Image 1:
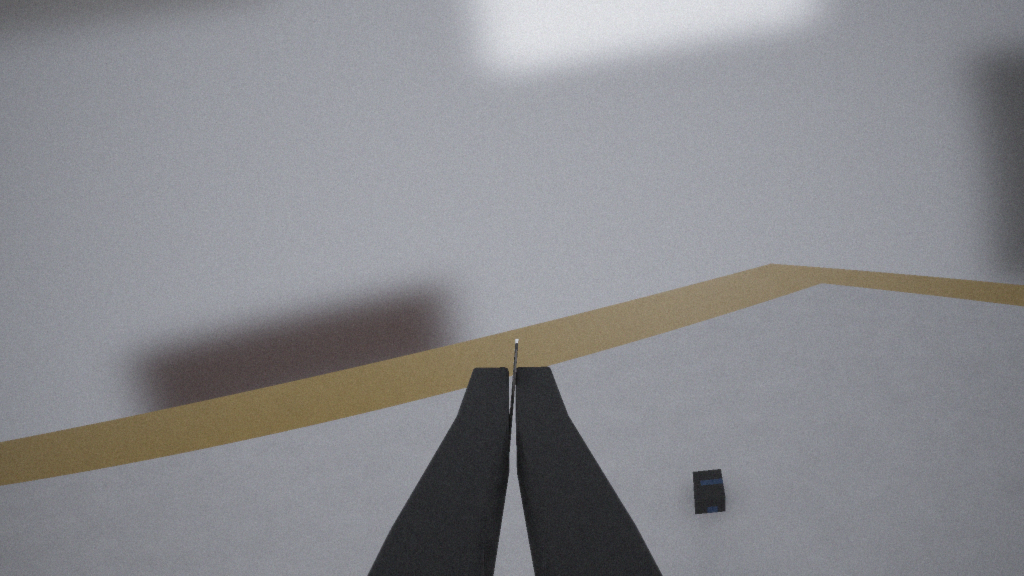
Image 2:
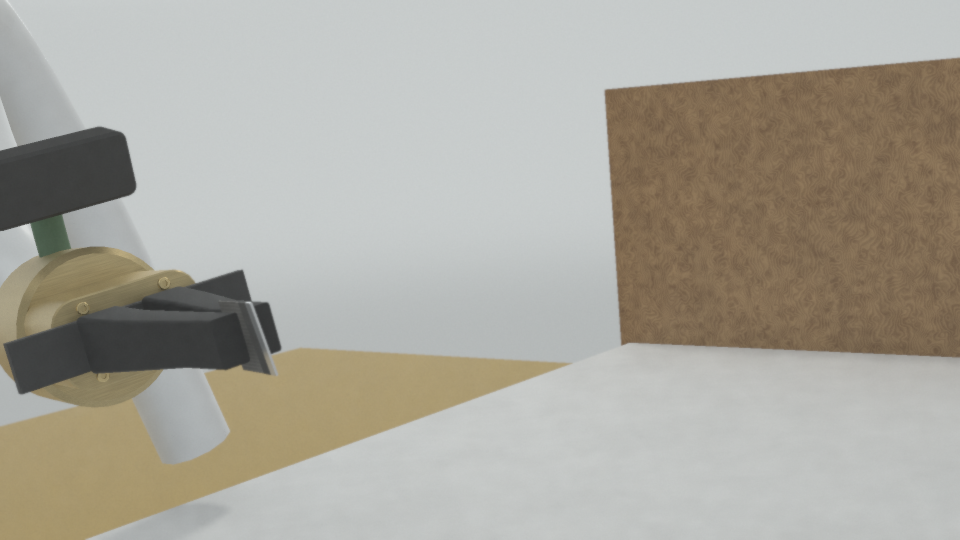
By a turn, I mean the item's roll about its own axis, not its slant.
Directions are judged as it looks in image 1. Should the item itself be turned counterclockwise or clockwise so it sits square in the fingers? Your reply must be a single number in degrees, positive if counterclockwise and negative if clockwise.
5

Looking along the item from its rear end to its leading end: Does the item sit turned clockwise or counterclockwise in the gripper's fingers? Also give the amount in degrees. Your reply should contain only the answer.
Clockwise, 5°

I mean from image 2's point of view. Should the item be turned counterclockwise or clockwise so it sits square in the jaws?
Clockwise

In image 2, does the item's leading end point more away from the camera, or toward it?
Toward

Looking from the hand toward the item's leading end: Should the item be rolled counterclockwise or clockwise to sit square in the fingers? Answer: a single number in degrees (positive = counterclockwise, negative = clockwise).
5
